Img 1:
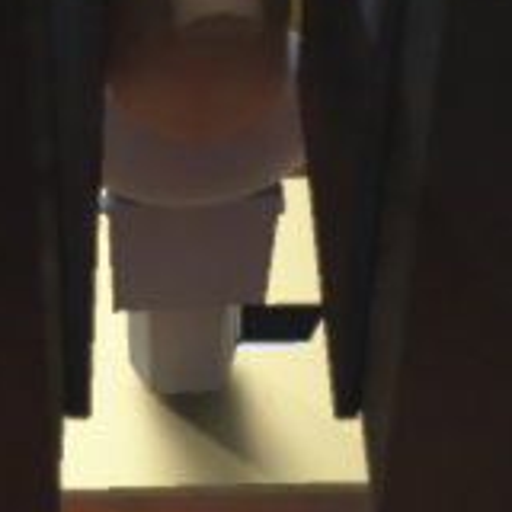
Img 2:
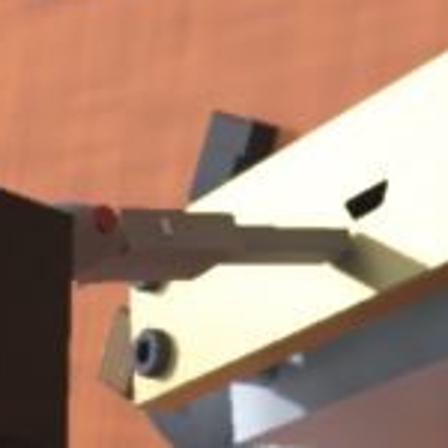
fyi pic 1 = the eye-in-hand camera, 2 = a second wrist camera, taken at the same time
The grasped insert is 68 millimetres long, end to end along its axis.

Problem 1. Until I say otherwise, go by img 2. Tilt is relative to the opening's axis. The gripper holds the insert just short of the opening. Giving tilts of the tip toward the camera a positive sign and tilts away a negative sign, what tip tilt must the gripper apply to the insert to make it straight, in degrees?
+8.6°
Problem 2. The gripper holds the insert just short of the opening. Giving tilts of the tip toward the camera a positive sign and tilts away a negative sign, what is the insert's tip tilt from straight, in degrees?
-8.6°
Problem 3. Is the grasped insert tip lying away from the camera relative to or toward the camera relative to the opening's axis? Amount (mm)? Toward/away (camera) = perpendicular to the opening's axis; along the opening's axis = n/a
Away, 3 mm
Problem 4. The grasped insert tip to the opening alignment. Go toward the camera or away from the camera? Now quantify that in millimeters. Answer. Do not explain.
Toward, 3 mm
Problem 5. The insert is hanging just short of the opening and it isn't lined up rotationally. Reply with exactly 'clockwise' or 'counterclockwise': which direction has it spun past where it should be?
counterclockwise
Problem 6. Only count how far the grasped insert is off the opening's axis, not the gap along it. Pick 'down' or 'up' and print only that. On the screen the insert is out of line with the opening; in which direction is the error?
down
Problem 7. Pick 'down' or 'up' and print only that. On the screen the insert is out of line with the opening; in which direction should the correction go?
up
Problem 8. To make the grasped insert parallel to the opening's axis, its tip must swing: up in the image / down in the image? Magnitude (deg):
Down, 8.2 degrees
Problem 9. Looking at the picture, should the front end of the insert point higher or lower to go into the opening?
lower
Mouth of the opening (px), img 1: (268, 325)
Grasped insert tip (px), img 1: (183, 374)
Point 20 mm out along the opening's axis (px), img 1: (261, 128)
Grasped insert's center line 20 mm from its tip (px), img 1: (187, 246)
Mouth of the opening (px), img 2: (366, 201)
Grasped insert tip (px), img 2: (333, 248)
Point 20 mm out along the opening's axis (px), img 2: (207, 160)
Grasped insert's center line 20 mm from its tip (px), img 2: (185, 246)
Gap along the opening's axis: 0 mm
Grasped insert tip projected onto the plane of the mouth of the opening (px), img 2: (336, 249)
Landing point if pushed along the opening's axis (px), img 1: (183, 378)
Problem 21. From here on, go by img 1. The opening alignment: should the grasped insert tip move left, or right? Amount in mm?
Right, 6 mm
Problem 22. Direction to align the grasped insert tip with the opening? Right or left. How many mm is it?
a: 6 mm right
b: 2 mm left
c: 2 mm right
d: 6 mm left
a
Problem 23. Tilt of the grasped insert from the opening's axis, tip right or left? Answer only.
Left
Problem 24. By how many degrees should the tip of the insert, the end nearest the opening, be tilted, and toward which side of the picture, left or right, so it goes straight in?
3.2° to the right
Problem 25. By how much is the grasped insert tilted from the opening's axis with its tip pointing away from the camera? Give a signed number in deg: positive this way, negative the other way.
11.4
